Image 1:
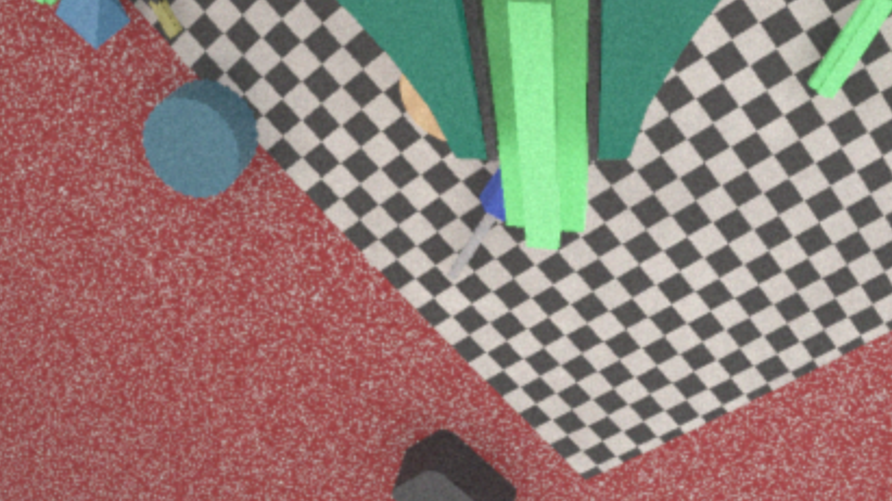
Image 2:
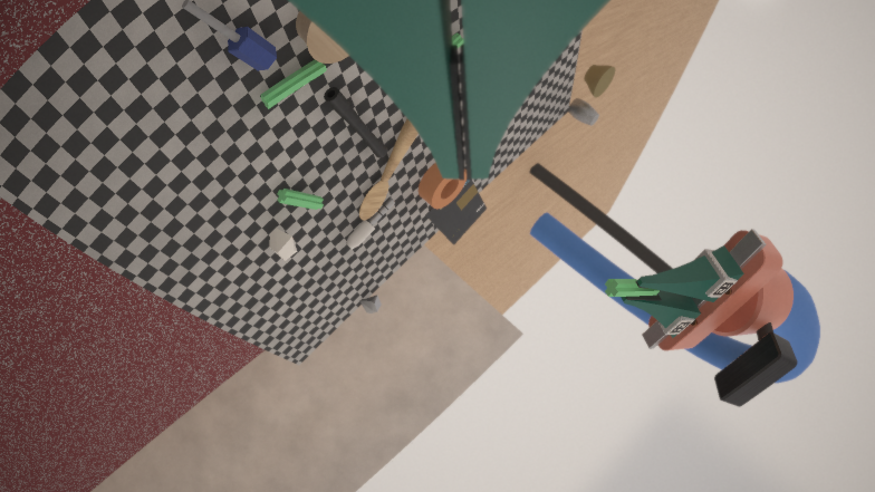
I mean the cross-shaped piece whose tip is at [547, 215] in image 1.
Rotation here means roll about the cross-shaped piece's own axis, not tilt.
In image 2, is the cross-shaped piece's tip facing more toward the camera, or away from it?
toward

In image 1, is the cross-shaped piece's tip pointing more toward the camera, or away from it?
away

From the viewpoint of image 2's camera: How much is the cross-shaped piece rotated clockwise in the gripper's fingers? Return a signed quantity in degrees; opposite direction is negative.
-6
